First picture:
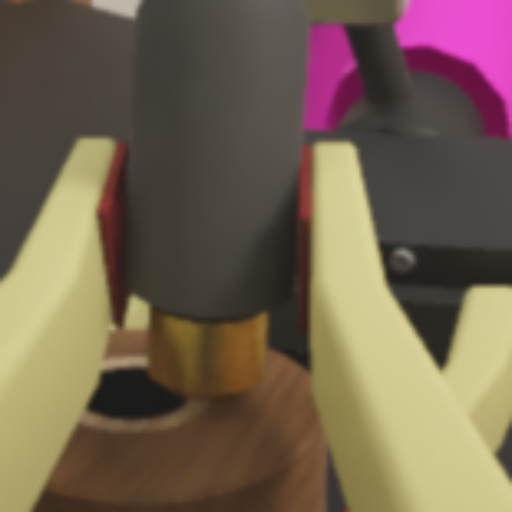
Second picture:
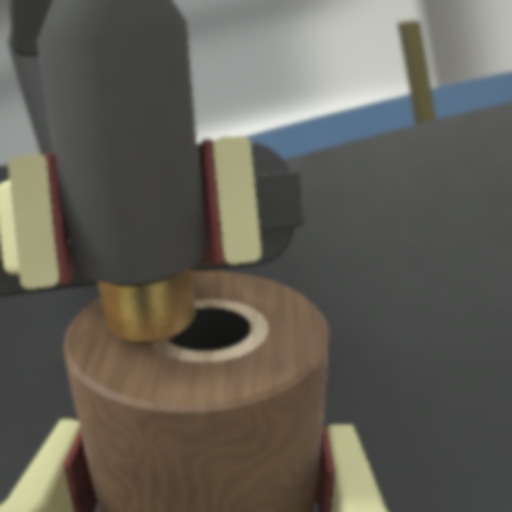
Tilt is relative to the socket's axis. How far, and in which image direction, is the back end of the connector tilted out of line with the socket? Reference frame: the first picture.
4° to the right

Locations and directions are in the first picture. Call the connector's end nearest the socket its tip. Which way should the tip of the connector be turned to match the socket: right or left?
Right

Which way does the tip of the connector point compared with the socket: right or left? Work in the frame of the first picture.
Left

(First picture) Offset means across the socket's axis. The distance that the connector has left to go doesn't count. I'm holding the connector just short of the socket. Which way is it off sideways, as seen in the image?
Right.

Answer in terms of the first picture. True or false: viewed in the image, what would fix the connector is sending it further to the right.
False

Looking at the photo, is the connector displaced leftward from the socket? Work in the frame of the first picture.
No
